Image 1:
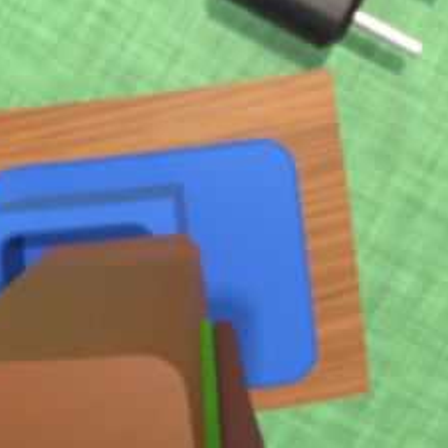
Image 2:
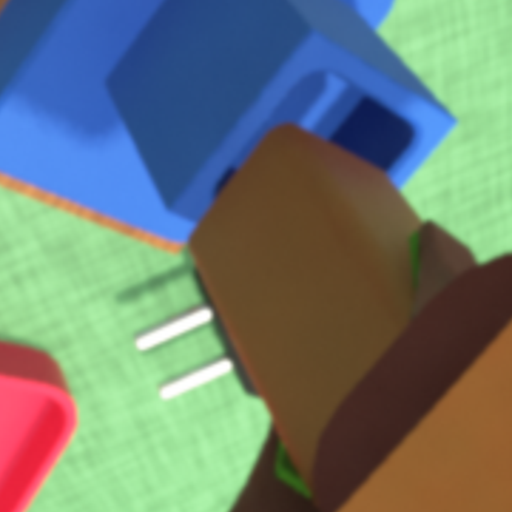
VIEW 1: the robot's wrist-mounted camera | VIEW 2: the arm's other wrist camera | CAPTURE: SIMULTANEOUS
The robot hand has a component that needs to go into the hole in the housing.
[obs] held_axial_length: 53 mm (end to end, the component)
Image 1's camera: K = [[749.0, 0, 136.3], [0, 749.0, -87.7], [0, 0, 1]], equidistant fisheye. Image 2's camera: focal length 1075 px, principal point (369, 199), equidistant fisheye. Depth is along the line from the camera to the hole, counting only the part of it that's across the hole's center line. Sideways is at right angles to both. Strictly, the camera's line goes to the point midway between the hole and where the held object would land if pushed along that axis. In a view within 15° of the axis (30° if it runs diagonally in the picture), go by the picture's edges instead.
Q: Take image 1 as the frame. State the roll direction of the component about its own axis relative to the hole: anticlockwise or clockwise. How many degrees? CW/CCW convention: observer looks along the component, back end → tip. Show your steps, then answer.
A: Across its tip, its midline runs from (49, 320) to (208, 306)
Matched to the hole, that would run from (49, 319) to (208, 307)
So it's rolled about 1° anticlockwise
Answer: 1 deg anticlockwise
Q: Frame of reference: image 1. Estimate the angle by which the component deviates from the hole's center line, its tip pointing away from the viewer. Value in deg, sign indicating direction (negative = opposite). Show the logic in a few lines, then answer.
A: Tip at (127, 315)
30 mm back along its center line: (96, 389)
If it were straight, that would be at (99, 375)
The difference has a component of 13.7 px away from the viewer
At about 7.99 px/mm, that's 13.7 / 7.99 = 1.7 mm
Its back end leans asin(1.7 / 30) = 3° that way, so its tip points toward the viewer
Answer: -3
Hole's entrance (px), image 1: (81, 307)
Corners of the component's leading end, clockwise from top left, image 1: (38, 246), (197, 230), (217, 378), (61, 390)
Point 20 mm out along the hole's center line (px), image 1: (55, 340)
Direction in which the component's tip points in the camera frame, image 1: [0.10, 0.23, 0.97]
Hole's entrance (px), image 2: (320, 165)
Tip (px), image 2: (291, 213)
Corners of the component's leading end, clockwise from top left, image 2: (280, 114), (399, 180), (301, 299), (177, 249)
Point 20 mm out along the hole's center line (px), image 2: (381, 252)
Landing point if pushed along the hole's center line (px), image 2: (283, 201)
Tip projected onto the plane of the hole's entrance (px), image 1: (129, 310)
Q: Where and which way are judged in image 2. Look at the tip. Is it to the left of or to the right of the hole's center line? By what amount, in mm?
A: 7.3 mm left
